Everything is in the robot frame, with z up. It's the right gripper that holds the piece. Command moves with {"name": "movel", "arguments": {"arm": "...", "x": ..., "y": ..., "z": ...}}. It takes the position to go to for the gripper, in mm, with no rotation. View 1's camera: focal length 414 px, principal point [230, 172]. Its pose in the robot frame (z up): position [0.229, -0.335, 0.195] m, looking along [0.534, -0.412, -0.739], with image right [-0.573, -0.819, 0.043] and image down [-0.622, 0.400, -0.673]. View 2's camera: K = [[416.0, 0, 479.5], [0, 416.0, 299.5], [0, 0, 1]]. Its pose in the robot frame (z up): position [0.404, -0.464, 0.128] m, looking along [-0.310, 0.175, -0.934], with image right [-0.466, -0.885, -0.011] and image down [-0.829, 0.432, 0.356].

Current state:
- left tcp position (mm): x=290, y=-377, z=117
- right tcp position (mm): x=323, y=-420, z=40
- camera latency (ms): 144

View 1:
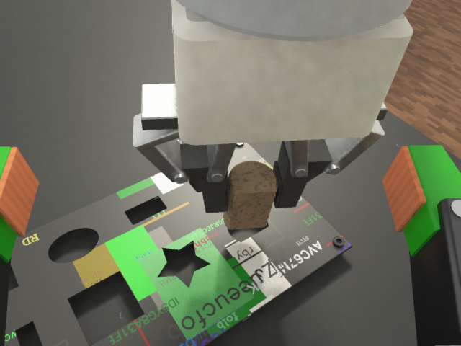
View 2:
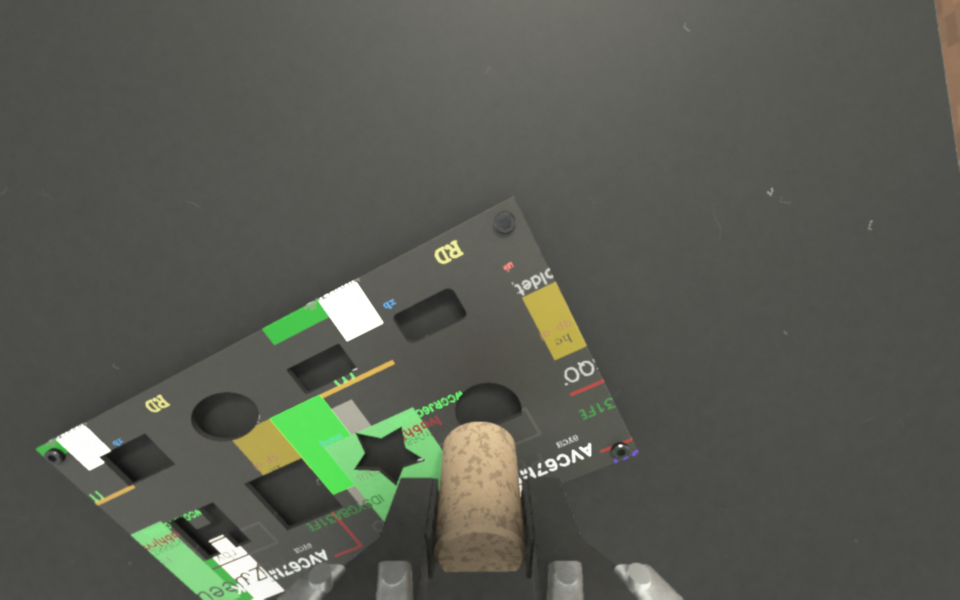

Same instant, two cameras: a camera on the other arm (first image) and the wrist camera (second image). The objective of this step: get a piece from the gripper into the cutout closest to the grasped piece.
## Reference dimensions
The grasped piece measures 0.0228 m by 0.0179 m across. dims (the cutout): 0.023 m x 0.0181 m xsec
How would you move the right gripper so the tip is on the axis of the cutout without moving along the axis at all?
{"name": "movel", "arguments": {"arm": "right", "x": 325, "y": -425, "z": 40}}

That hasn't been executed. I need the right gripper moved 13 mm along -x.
{"name": "movel", "arguments": {"arm": "right", "x": 310, "y": -420, "z": 40}}

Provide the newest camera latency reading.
144 ms
